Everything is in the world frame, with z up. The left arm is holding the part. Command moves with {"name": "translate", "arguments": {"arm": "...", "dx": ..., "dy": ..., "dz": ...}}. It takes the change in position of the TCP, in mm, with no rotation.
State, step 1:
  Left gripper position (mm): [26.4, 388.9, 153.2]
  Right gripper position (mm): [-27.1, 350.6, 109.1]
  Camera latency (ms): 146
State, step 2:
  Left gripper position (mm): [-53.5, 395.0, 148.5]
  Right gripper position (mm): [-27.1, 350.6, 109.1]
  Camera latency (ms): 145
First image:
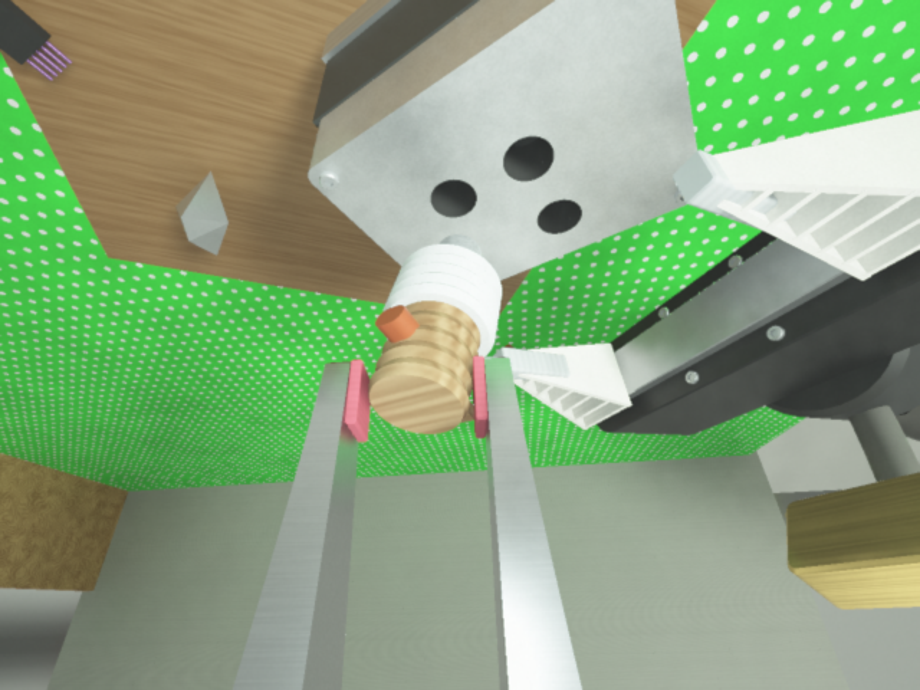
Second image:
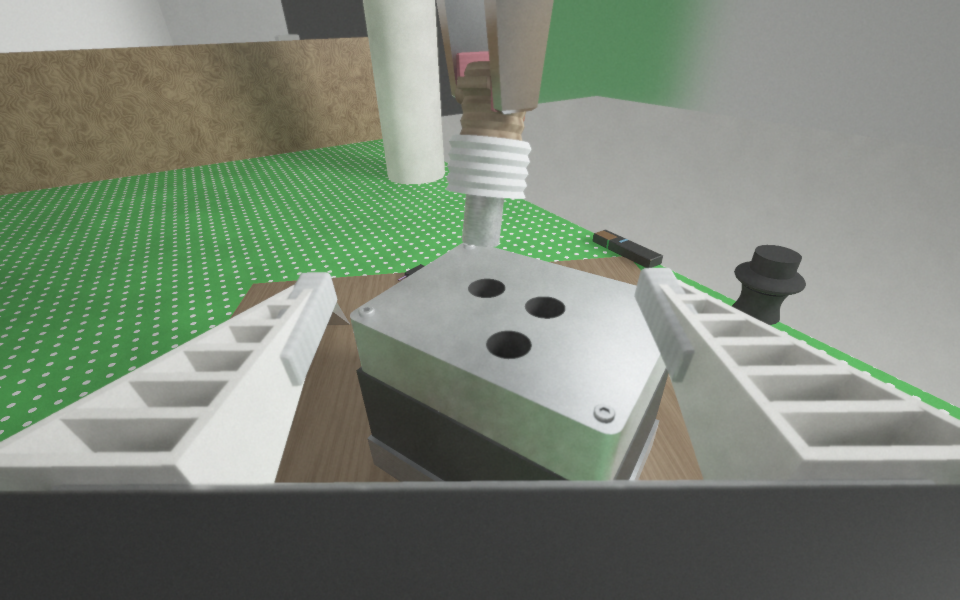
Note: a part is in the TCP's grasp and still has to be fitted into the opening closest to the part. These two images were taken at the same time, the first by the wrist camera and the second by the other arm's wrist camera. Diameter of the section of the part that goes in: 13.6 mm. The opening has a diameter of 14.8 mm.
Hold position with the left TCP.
{"name": "translate", "arguments": {"arm": "left", "dx": 0.0, "dy": 0.0, "dz": 0.0}}
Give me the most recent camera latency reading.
145 ms
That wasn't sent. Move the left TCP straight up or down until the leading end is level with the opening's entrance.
{"name": "translate", "arguments": {"arm": "left", "dx": 0.0, "dy": 0.0, "dz": -20.5}}
